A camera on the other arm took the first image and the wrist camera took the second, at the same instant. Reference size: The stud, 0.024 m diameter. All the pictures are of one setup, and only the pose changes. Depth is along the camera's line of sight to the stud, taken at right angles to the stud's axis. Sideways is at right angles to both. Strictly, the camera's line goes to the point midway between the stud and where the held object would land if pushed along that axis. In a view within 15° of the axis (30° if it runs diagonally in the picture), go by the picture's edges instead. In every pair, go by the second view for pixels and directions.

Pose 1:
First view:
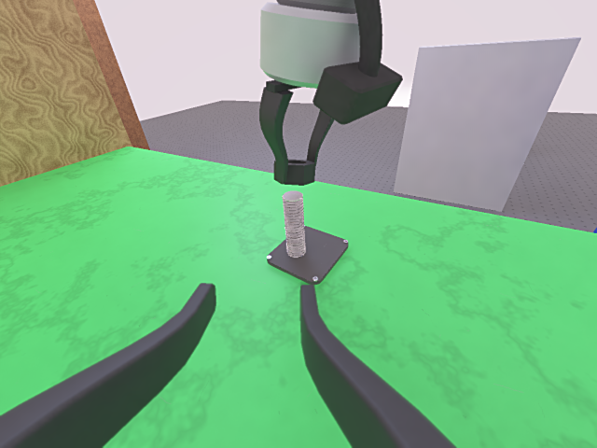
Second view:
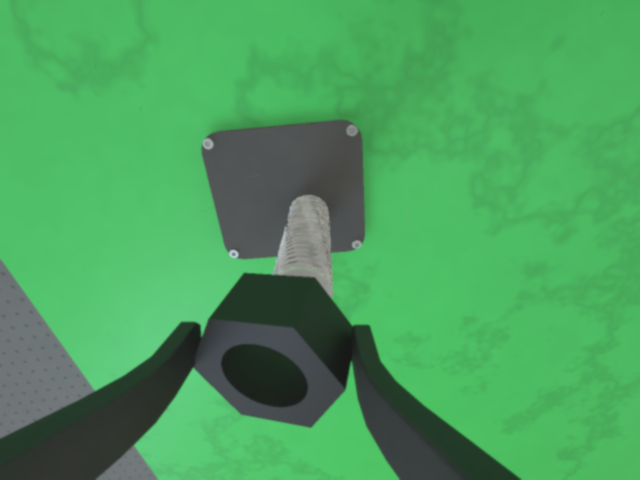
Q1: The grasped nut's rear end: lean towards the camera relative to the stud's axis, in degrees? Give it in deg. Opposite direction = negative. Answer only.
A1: -5.3

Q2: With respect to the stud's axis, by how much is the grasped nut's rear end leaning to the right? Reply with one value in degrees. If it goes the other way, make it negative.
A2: -12.7

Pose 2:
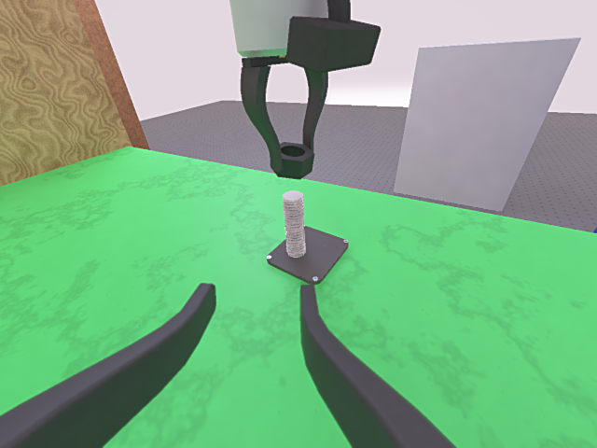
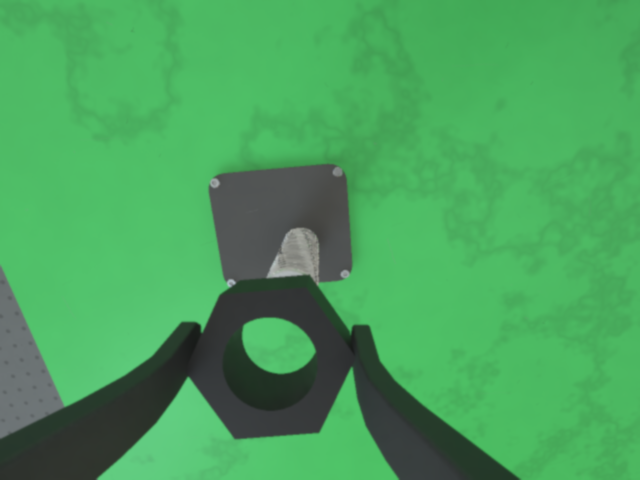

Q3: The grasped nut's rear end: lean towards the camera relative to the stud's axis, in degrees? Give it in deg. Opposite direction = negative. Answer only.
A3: 10.5

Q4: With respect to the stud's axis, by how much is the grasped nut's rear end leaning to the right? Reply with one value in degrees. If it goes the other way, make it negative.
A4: -2.9

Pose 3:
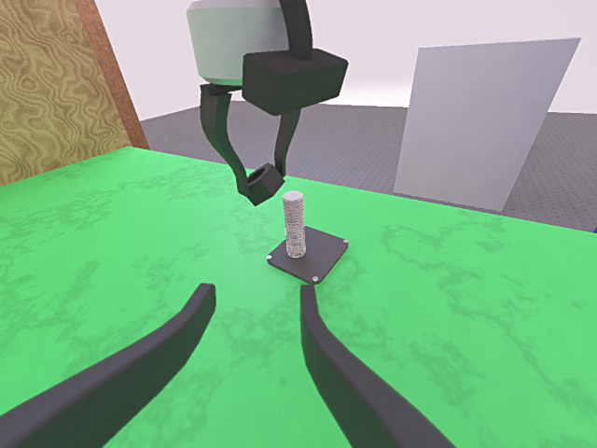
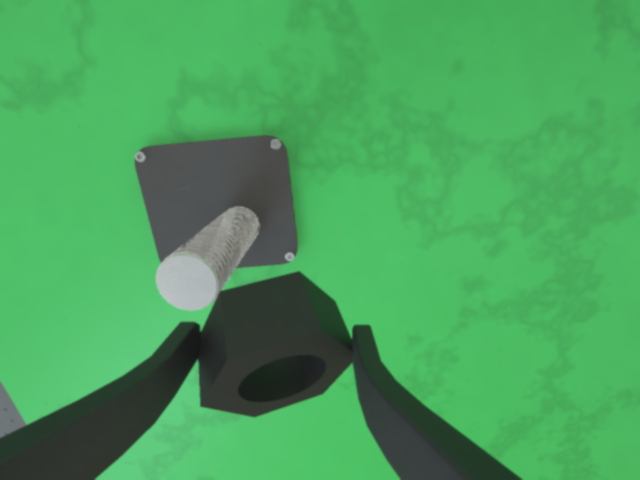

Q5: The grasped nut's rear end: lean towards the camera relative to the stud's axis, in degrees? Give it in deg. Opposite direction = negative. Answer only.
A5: -12.3

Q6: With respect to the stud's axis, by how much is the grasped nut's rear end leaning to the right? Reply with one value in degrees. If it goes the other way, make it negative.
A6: 28.5

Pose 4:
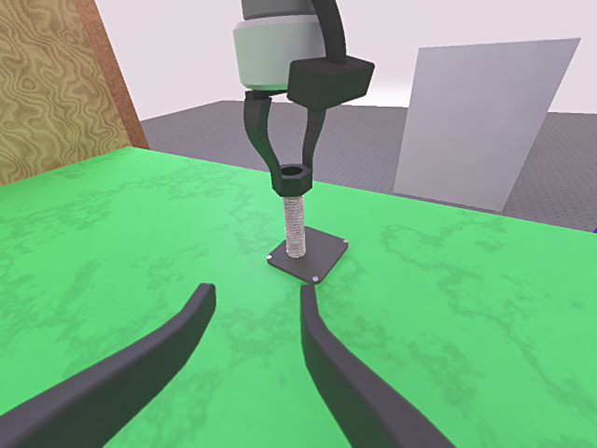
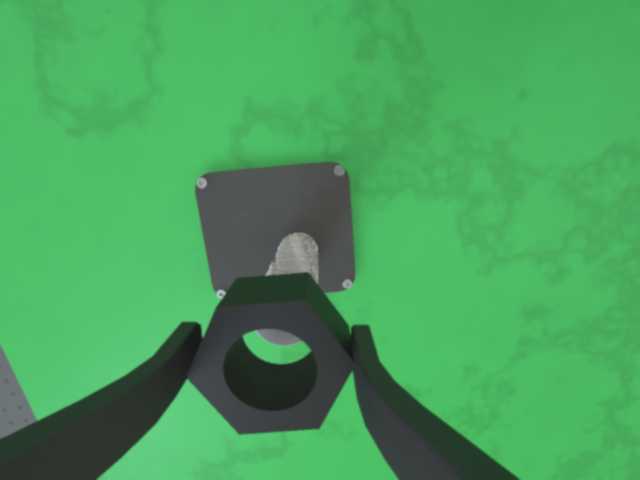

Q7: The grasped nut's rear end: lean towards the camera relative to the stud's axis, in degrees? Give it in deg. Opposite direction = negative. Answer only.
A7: 0.0

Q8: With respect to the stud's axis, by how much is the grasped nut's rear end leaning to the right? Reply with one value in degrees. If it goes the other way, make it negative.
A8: 0.0
